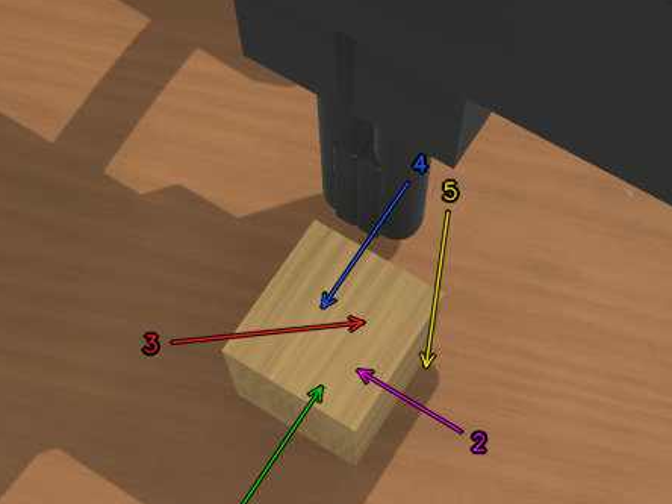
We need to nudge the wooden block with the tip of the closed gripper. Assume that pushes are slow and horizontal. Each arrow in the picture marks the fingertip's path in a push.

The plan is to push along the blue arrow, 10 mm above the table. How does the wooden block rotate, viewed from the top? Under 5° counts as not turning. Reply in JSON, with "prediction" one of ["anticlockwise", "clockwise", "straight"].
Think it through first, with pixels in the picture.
The push goes from [408, 182] to [322, 306].
In the picture, it goes mostly down.
The center of mass is at [335, 346]. Projected to the push's height, it's at [336, 355].
The push's line passes left of the center of mass.
Pushing down, left of the center of mass, turns it counterclockwise.
Answer: {"prediction": "anticlockwise"}
